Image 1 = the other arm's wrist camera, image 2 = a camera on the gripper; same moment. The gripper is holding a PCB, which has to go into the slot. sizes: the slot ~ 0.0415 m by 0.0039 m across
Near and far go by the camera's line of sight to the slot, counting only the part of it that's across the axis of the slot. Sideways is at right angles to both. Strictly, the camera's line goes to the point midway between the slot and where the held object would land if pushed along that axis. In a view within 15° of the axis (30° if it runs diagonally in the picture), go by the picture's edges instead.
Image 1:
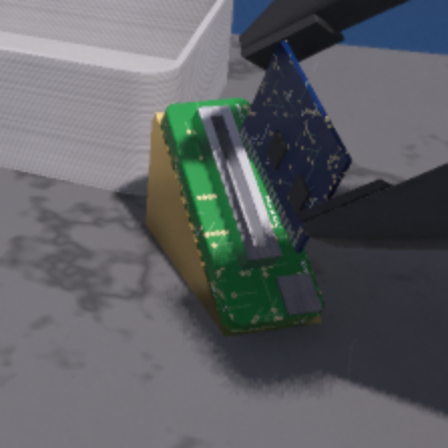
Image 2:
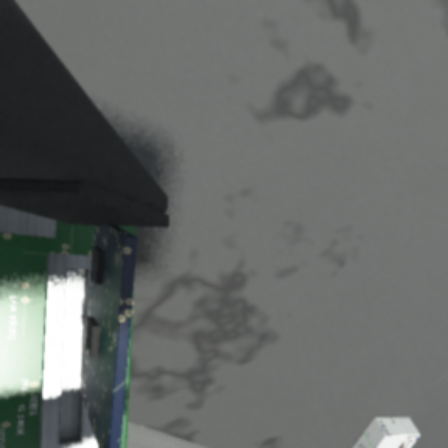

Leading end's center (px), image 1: (268, 190)
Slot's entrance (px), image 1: (238, 178)
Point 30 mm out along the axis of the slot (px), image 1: (274, 128)
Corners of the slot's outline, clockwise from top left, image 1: (210, 116), (222, 114), (268, 246), (255, 247)
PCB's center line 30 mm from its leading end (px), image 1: (303, 118)
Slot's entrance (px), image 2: (74, 355)
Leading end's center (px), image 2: (92, 308)
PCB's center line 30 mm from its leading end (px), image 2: (113, 345)
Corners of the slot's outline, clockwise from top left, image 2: (67, 267), (88, 268), (81, 441), (59, 444)
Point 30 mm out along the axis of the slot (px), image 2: (94, 370)
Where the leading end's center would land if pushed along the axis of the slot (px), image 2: (81, 306)
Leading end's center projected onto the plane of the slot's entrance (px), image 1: (248, 216)

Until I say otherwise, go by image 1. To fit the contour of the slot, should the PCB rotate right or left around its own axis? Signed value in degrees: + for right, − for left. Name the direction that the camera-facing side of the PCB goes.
0

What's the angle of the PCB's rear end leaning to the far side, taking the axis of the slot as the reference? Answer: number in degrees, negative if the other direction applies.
+8

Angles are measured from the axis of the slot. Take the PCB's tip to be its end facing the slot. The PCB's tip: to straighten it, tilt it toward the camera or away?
Away, by 8°.

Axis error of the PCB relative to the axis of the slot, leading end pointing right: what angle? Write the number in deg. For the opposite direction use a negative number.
+7

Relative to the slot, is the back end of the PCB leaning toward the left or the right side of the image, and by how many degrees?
Toward the left side, 7 degrees

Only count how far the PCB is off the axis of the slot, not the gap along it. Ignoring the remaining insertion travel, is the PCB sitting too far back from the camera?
No.
